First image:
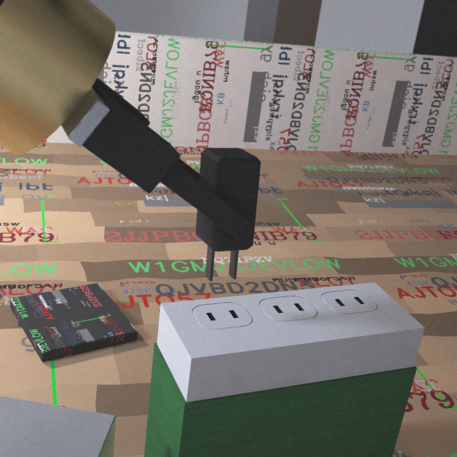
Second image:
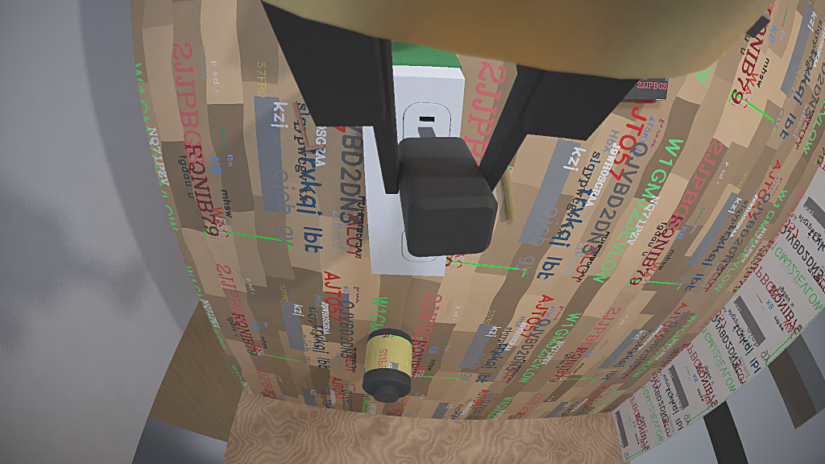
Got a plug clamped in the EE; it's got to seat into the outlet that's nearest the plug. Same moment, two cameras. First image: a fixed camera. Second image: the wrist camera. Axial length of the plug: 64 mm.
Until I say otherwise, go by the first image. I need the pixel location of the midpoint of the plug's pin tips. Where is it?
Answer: (220, 278)
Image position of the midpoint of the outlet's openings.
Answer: (222, 315)
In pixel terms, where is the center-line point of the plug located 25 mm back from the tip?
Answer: (224, 230)
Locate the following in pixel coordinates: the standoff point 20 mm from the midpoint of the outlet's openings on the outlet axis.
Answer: (227, 281)
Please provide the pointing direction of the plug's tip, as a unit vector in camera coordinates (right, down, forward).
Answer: [-0.08, 0.95, 0.30]
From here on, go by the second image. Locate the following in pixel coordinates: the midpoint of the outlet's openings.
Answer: (426, 130)
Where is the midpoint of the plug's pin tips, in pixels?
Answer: (424, 141)
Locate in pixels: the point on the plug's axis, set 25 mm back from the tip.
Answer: (433, 168)
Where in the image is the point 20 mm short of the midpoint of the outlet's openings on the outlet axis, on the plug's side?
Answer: (427, 147)
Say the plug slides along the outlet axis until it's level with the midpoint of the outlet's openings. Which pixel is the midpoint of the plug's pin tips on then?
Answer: (423, 122)
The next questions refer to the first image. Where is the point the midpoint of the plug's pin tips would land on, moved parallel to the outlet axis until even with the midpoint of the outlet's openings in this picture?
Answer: (215, 317)
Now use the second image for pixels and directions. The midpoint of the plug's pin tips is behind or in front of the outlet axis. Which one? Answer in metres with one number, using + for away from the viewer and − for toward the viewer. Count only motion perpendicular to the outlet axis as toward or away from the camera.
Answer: -0.005
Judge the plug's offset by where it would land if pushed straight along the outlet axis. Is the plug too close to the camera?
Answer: Yes.
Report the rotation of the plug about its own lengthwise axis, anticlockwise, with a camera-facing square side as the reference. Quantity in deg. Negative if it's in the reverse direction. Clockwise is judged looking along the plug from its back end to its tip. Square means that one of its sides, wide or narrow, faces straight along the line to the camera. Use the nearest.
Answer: -19
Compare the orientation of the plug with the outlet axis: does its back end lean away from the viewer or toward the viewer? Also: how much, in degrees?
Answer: 1° away
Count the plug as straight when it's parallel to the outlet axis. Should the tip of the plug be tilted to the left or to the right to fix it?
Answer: The tip should be tilted to the right.
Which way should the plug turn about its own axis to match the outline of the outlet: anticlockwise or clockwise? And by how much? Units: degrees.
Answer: 0°
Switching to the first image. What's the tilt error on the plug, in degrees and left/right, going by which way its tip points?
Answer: 3° right
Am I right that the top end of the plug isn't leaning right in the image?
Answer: Yes
